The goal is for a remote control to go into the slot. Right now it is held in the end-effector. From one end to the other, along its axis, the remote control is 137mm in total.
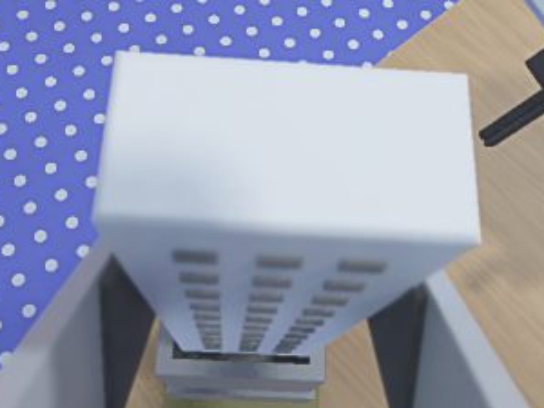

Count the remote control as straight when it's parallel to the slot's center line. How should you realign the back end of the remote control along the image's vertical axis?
Tilt it up
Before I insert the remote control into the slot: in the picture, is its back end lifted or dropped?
Dropped
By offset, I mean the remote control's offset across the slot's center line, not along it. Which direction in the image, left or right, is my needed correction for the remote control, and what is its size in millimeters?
Left, 1.4 mm
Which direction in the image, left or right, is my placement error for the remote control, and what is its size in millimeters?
Right, 1.4 mm
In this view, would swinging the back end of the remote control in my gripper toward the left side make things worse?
No
